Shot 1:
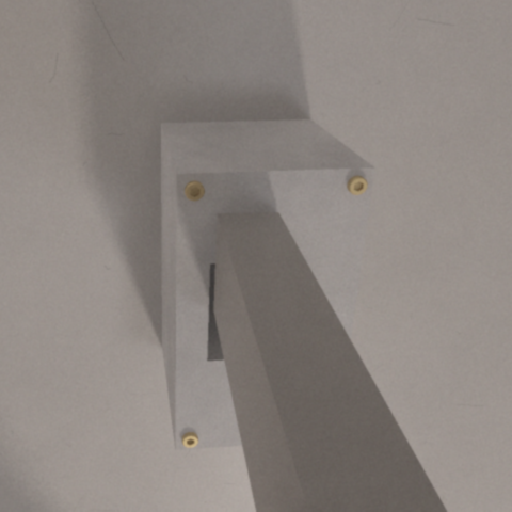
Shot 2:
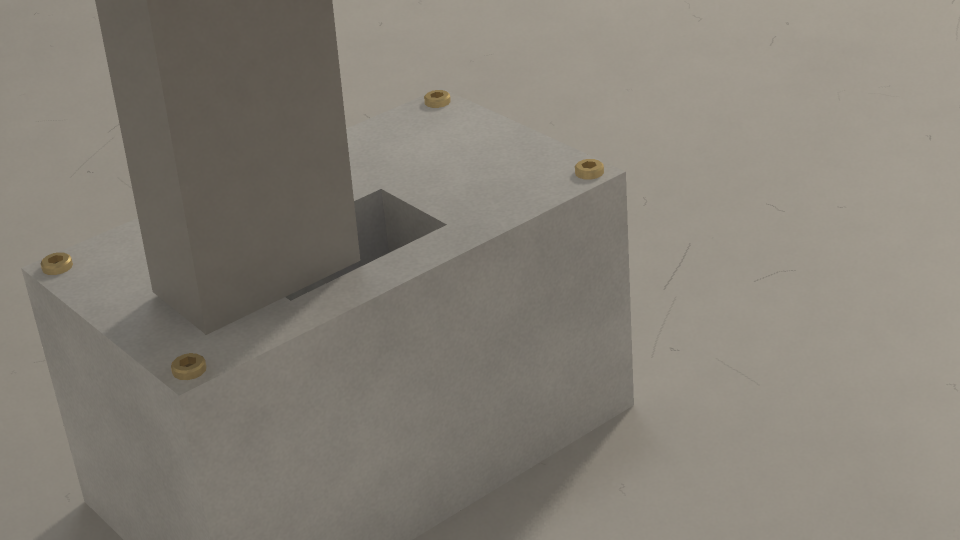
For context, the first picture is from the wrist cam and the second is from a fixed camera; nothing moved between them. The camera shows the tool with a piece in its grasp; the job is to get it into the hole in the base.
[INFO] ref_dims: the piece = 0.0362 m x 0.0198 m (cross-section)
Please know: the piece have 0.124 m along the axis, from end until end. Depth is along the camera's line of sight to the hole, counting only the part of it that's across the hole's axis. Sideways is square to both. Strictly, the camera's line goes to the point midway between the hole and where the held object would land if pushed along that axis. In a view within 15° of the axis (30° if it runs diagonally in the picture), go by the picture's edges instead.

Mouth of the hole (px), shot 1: (241, 312)
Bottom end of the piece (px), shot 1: (245, 263)
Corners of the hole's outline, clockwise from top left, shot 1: (210, 263), (277, 260), (269, 357), (207, 361)
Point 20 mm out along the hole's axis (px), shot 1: (254, 348)
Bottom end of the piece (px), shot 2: (257, 276)
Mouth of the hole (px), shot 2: (338, 241)
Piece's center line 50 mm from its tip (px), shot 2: (222, 47)
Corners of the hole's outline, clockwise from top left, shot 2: (228, 259), (381, 188), (447, 224), (290, 300)
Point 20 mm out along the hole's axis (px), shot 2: (325, 155)
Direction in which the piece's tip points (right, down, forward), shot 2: [0.05, 0.83, 0.56]
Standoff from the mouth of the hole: 0.6 mm
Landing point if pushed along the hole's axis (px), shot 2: (257, 278)
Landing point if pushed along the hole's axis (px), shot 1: (244, 262)

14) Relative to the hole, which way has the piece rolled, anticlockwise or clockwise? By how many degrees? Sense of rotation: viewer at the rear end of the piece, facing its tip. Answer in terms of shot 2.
0 degrees

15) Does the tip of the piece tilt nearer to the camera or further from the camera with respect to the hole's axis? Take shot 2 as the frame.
Further

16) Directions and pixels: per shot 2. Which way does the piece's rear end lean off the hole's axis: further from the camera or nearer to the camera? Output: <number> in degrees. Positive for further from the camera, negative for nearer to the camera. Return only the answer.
-2

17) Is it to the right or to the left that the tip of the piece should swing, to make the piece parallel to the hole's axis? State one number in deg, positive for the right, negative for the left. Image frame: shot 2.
1

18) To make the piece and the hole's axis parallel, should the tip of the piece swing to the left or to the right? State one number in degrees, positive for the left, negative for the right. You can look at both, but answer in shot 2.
-1

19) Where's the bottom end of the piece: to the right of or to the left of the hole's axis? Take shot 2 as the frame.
Left

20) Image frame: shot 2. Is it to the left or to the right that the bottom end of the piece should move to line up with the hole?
Right

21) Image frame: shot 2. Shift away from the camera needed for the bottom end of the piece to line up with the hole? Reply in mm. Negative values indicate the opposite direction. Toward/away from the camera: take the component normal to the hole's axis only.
9.4

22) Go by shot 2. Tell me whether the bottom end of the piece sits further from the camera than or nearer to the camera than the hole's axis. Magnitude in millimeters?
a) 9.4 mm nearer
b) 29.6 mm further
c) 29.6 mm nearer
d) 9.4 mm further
a
